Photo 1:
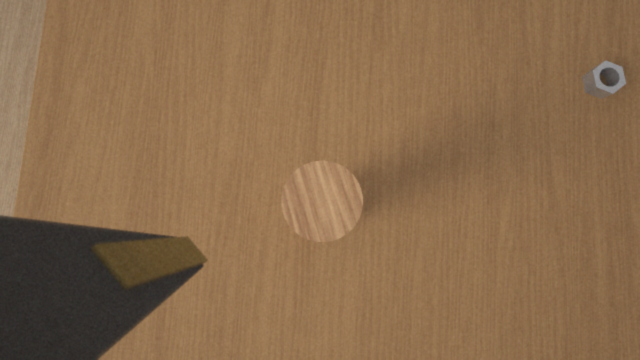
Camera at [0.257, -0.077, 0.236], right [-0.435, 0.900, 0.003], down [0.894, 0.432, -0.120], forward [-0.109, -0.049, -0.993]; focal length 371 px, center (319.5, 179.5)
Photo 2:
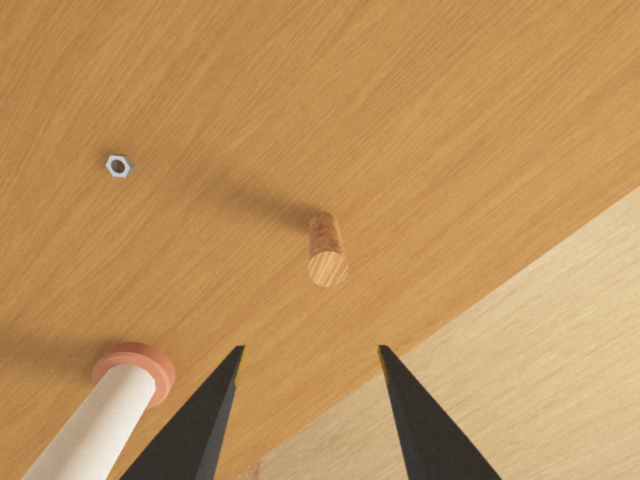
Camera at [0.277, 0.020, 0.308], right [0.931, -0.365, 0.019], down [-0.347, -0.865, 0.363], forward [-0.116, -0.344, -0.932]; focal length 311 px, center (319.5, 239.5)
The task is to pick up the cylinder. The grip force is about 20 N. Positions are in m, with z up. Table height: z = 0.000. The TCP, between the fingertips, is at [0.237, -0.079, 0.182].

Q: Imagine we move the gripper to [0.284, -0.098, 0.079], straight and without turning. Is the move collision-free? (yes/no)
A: no

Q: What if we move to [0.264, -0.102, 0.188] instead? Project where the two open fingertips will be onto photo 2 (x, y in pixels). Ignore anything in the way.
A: [313, 373] and [445, 372]
